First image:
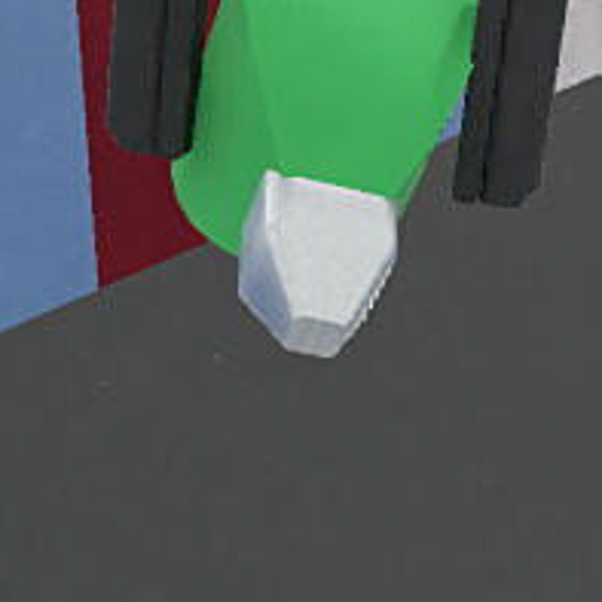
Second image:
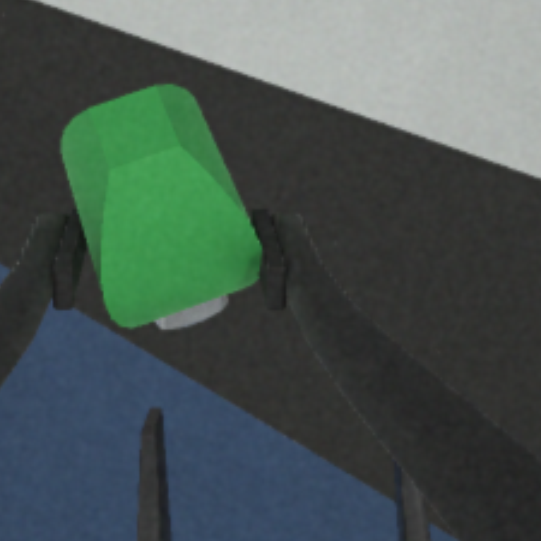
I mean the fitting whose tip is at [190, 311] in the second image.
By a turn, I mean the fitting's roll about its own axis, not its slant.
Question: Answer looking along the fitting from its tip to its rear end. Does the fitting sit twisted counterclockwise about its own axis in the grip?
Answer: No
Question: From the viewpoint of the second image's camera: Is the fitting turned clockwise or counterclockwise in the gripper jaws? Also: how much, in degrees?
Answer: 17 degrees counterclockwise
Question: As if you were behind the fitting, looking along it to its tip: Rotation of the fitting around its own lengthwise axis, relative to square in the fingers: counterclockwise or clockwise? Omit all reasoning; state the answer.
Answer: Counterclockwise
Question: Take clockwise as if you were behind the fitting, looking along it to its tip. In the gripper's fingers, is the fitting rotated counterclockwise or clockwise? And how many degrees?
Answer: 17 degrees counterclockwise
